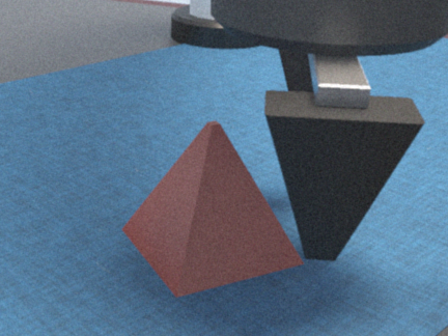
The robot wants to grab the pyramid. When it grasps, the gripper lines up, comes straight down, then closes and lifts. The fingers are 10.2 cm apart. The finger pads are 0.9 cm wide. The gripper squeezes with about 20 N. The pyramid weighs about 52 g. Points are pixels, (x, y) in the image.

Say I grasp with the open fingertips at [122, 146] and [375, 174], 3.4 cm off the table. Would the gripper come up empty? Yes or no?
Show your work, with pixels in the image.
Way in: clear.
The fingers overlap it by 0.9 cm from their tips.
They meet a corner or a slope.
That's too steep for friction to hold.
Answer: Yes
